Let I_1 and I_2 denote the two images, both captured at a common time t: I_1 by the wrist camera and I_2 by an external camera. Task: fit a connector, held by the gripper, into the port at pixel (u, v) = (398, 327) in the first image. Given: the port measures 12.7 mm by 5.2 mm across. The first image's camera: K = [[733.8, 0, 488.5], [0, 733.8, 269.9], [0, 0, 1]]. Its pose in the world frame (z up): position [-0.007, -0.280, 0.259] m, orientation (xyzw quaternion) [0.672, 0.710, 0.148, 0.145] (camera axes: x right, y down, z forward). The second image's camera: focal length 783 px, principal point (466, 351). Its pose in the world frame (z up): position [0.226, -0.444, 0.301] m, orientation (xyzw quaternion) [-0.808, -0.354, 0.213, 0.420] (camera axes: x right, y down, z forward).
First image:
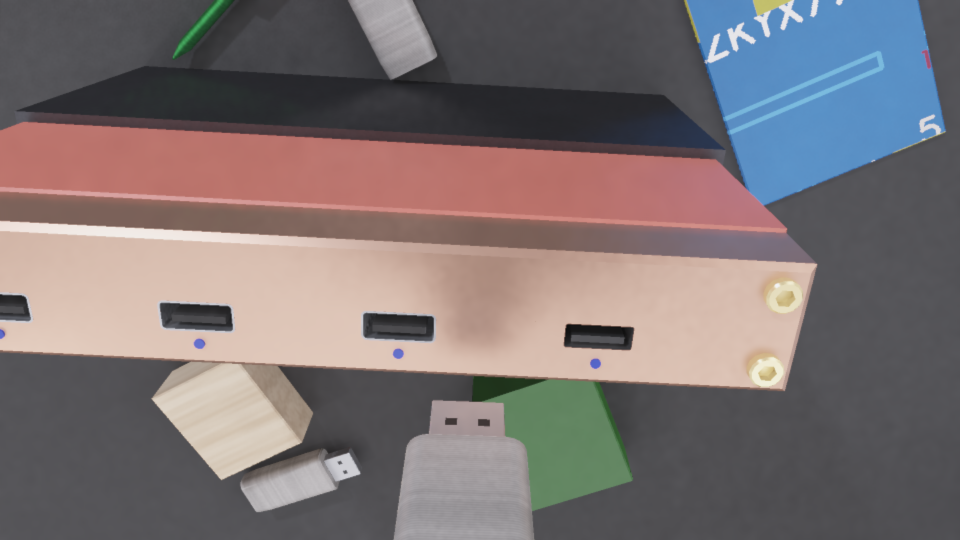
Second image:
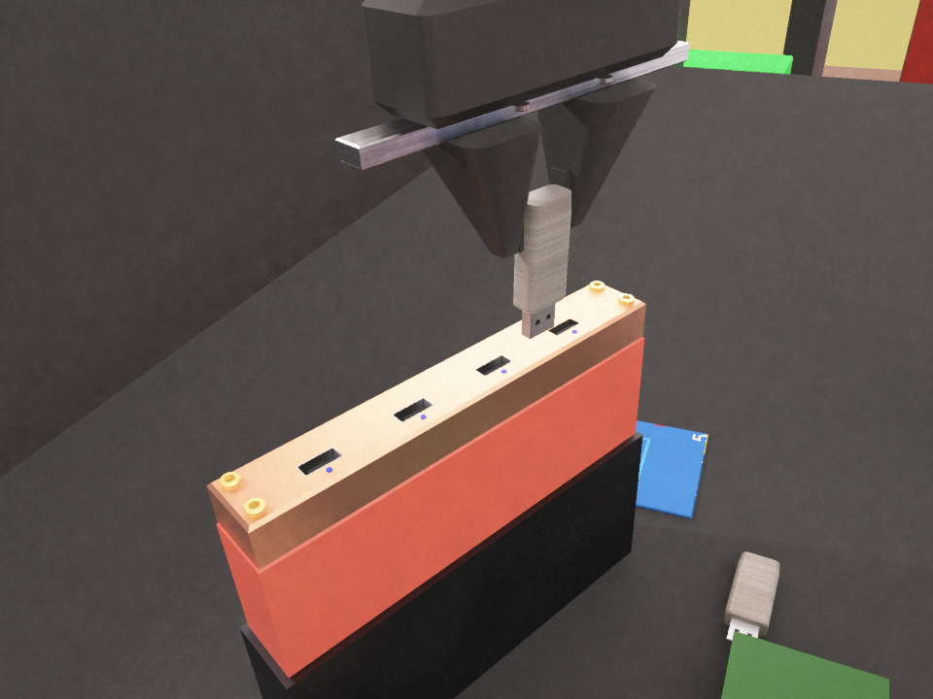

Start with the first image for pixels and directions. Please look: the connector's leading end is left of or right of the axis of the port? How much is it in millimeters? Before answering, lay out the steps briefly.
Tip at (467, 411), port at (398, 327)
Gap along the axis ≈ 12.5 mm
Pushed straight in, it lands at (469, 372)
Its miss has a component of 77.2 px right
Scale that way ≈ 5.51 px/mm
Offset = 77.2 / 5.51 = 14.0 mm
Answer: 14.0 mm right
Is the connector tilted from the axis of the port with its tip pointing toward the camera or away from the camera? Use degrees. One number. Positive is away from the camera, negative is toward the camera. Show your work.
If it were straight, the connector would be seen about 35° from end-on
It's seen about 37° from end-on
Its rear end leans 37 - 35 = 2° away from the camera, so its tip points toward the camera
Answer: -2
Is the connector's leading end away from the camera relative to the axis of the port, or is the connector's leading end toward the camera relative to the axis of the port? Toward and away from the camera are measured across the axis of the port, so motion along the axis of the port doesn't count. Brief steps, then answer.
The first image: tip at (467, 411), port at (398, 327)
The second image: tip at (537, 330), port at (493, 365)
Let g be the gap along the axis, d the offset away from the first image's camera, and s the offset to the right in the first image
s ≈ 14.0 mm
In the first image it looks 11.1 mm out along the axis: 0.49 g + 0.87 d - 0.09 s = 11.1
In the second image it looks 11.5 mm out along the axis: 0.82 g - 0.46 d + 0.34 s = 11.5
Solving: g = 12.3 mm, d = 7.3 mm
Answer: Away
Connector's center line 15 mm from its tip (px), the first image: (465, 472)
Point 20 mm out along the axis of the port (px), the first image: (383, 388)
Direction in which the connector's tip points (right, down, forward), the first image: [-0.01, -0.44, 0.90]
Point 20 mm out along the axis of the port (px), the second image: (491, 317)
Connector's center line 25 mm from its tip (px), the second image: (541, 266)
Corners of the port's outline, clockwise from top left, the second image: (475, 369), (501, 355), (511, 361), (485, 376)
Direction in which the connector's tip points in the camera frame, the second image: [0.01, 0.82, 0.57]
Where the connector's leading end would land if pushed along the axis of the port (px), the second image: (537, 360)
